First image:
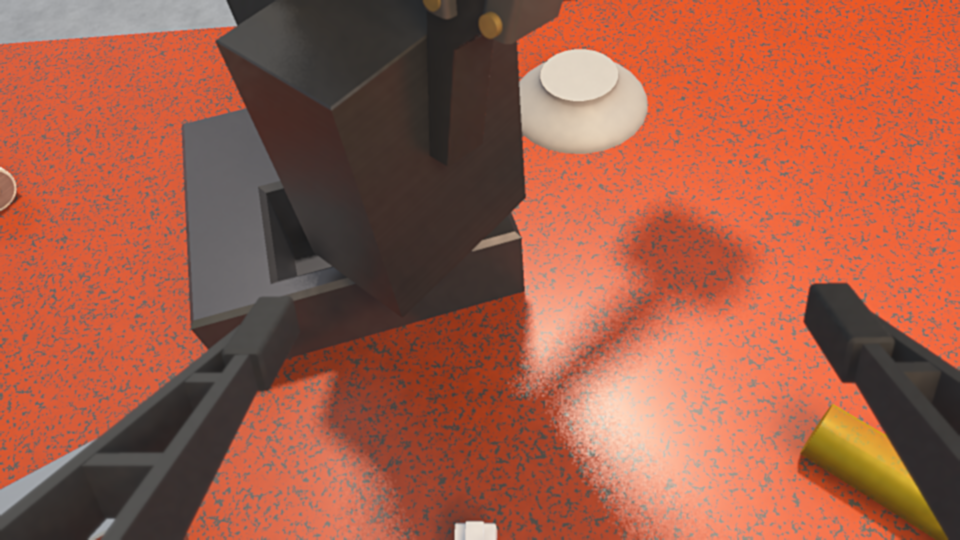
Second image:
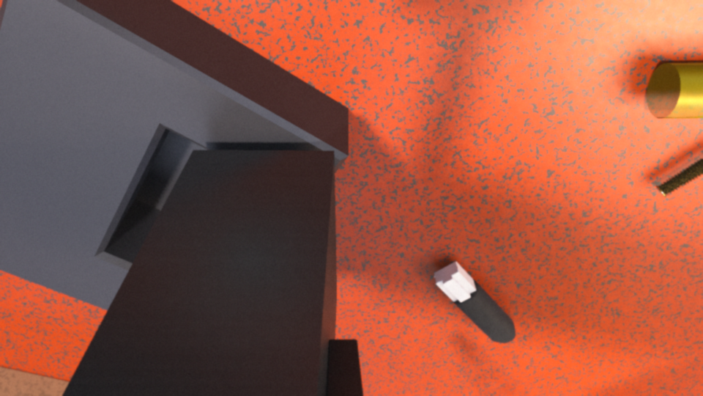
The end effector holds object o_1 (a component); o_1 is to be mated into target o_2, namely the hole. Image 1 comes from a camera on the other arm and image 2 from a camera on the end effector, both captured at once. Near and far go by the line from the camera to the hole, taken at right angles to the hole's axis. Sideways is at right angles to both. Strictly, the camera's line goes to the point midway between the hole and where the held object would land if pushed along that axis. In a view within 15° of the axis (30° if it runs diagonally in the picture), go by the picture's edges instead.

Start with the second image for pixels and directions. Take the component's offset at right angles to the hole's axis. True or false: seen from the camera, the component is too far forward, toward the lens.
True
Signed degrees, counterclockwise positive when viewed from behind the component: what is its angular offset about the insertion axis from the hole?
+34
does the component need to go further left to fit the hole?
yes
